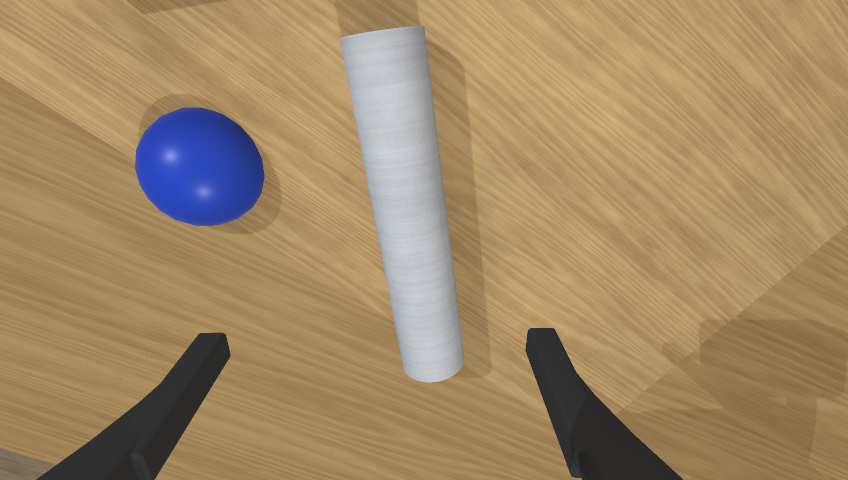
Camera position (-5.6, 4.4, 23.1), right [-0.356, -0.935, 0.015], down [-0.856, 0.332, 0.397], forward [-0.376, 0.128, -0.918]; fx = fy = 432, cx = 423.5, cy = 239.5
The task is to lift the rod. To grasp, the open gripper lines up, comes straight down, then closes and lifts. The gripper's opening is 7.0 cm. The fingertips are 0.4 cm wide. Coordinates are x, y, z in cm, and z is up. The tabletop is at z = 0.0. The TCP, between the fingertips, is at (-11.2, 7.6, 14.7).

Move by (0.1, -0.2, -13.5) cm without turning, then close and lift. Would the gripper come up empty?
No
